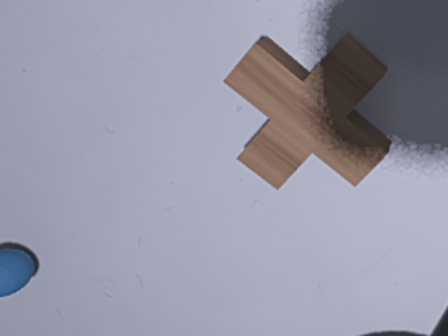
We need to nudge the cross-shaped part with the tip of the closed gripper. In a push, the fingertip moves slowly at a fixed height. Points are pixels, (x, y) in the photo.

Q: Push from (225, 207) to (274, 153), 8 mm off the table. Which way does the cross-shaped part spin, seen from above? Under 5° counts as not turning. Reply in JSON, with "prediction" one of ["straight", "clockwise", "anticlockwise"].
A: {"prediction": "straight"}
